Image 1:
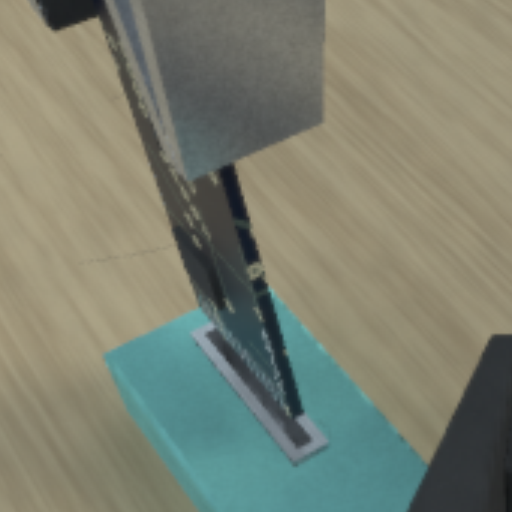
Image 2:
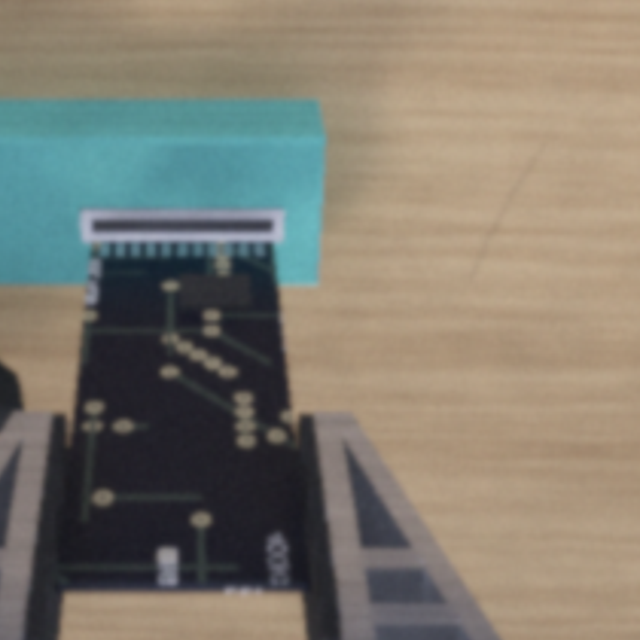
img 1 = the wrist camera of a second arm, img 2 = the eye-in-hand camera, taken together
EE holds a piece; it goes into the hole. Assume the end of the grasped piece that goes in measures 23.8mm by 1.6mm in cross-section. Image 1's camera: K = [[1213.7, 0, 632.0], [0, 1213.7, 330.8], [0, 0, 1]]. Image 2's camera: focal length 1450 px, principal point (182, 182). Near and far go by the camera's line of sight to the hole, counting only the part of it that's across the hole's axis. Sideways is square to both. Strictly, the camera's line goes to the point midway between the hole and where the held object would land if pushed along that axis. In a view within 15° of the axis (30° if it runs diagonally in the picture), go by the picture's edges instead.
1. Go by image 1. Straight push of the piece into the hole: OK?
Yes. It's lined up and straight, so push it straight in.
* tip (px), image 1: (250, 359)
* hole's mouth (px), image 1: (256, 384)
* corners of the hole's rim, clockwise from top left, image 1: (204, 333), (219, 326), (313, 440), (297, 449)
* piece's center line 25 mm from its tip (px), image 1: (200, 204)
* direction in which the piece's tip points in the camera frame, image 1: [-0.02, 0.68, 0.73]
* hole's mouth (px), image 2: (182, 226)
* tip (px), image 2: (182, 245)
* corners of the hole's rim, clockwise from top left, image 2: (91, 219), (273, 219), (273, 233), (91, 233)
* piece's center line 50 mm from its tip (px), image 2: (182, 502)
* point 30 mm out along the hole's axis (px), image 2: (182, 357)
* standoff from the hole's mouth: 4.7 mm
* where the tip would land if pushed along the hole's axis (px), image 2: (182, 227)
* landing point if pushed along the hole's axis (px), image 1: (257, 384)
